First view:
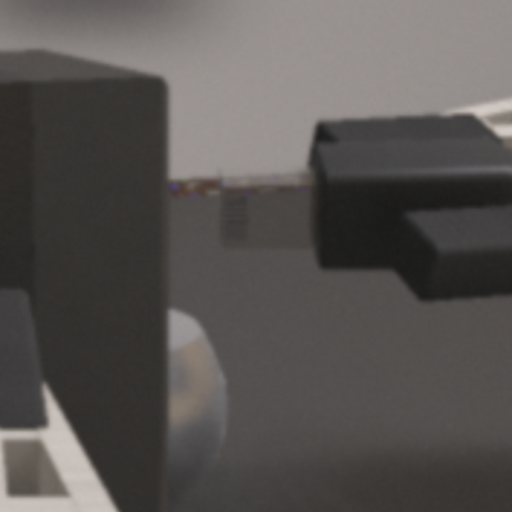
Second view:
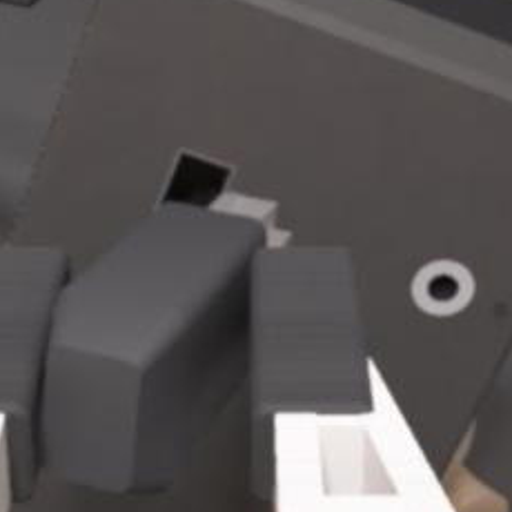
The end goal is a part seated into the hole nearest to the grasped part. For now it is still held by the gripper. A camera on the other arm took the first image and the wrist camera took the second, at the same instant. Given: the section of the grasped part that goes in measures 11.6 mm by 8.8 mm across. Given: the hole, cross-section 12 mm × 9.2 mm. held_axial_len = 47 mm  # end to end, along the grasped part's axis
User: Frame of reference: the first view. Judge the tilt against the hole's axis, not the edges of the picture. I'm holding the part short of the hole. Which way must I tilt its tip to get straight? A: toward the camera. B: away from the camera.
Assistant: A
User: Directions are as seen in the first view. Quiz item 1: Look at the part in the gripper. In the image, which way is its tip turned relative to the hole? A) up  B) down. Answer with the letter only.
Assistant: A
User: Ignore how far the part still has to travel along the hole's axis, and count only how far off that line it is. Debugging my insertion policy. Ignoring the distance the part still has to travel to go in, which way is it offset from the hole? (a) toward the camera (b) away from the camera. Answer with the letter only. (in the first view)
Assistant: b
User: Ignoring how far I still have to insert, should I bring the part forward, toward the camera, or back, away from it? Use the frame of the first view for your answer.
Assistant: I should bring it forward.
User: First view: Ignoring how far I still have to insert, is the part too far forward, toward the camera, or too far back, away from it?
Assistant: It's too far back.
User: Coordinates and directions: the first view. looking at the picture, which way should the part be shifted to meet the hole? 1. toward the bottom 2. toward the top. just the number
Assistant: 1
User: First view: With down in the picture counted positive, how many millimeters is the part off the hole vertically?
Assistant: -6 mm
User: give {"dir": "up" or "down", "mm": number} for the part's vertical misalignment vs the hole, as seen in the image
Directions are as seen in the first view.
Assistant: {"dir": "up", "mm": 6}
